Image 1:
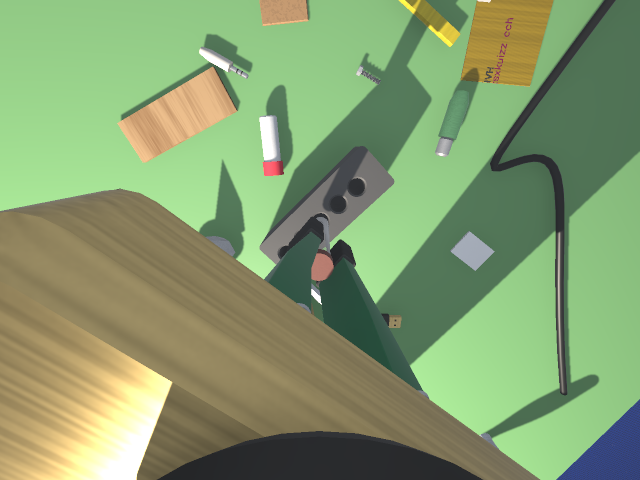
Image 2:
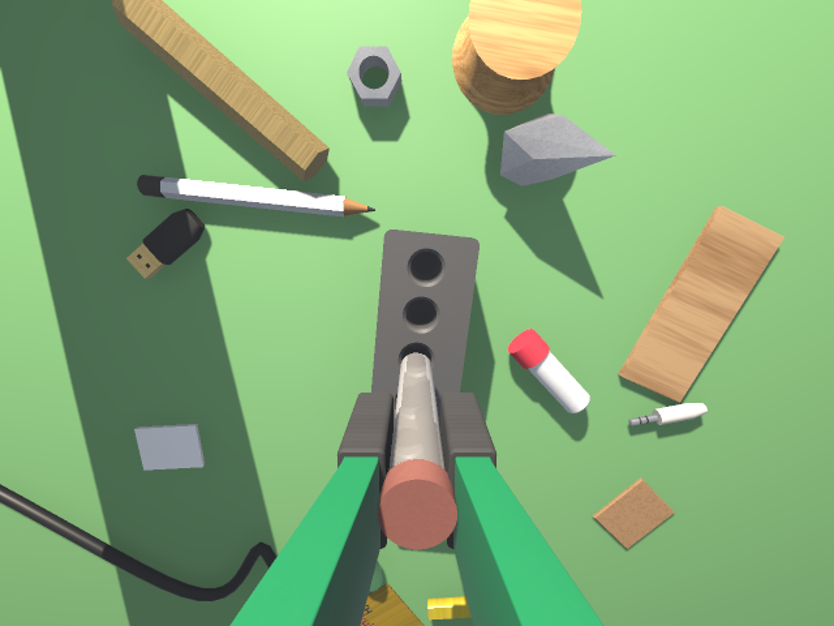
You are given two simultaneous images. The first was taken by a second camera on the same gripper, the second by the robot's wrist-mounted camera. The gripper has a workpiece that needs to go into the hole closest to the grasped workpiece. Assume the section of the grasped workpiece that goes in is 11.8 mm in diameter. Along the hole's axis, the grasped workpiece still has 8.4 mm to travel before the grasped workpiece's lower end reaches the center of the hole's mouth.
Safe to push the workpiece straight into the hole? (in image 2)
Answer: Yes. It's lined up and straight, so push it straight in.
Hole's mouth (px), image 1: [320, 221]
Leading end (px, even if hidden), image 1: [320, 224]
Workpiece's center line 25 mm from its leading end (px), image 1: [320, 234]
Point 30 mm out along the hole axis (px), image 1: [320, 232]
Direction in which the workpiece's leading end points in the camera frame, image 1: [0.01, -0.31, 0.95]
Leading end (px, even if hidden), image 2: [416, 366]
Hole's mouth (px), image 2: [416, 360]
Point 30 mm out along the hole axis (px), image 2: [416, 390]
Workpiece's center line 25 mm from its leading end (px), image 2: [416, 393]
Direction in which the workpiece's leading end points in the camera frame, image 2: [-0.01, -0.19, 0.98]
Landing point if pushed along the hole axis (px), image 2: [416, 359]
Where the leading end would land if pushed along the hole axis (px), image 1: [320, 221]

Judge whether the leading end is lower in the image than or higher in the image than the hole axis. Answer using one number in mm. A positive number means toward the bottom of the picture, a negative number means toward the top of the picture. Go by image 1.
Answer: 0.2
